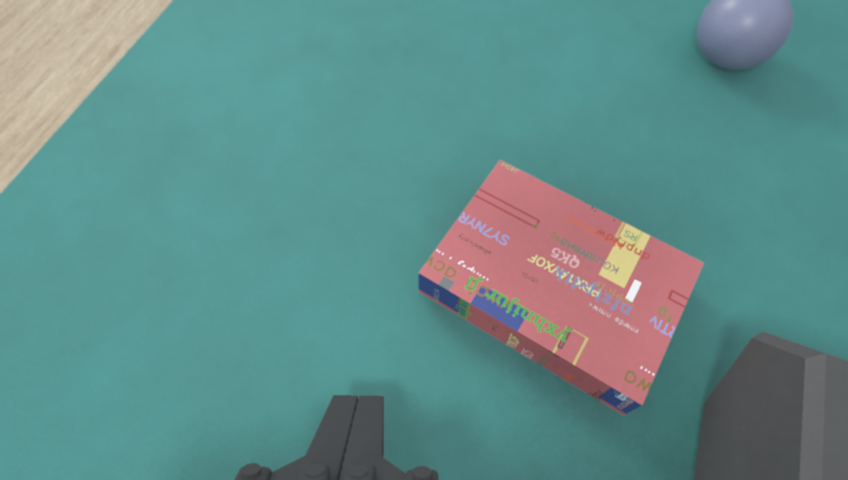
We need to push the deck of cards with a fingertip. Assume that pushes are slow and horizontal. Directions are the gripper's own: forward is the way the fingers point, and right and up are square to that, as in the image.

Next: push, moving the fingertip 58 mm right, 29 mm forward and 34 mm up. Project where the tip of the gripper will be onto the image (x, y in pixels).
(529, 298)

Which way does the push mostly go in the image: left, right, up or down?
right

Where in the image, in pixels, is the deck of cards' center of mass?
(557, 277)

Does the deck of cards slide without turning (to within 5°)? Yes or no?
Yes
